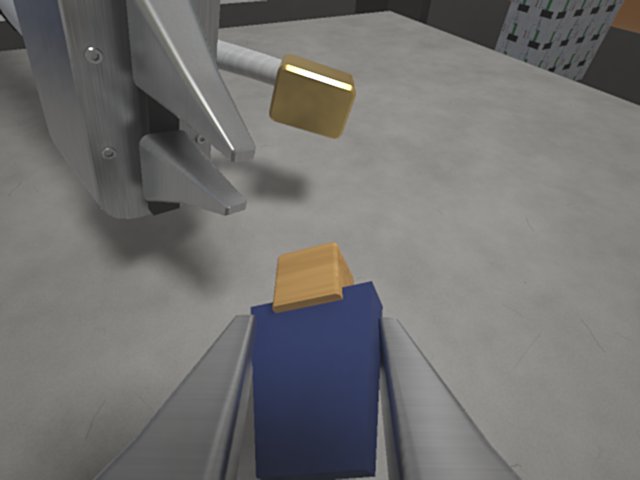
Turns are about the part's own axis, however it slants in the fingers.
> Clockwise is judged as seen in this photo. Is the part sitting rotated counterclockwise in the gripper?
Yes
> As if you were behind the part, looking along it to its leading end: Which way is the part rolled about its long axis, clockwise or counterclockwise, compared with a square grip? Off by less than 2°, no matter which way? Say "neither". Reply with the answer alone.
Counterclockwise
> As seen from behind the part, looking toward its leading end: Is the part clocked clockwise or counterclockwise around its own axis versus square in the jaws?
Counterclockwise
